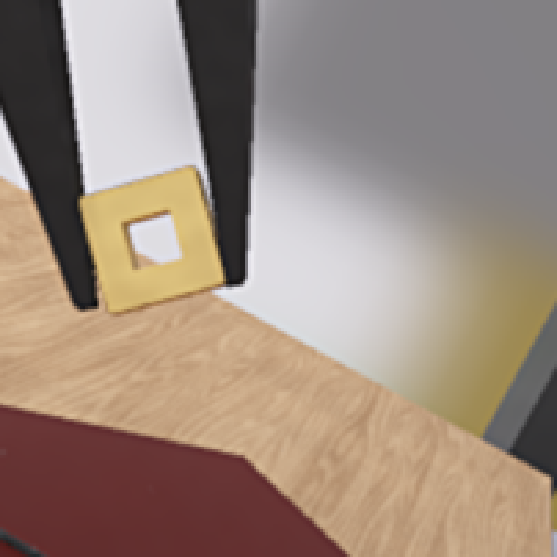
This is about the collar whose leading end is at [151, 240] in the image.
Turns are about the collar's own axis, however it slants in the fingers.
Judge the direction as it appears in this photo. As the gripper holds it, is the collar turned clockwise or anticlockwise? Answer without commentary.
Anticlockwise

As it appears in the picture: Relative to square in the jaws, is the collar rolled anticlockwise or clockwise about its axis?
Anticlockwise
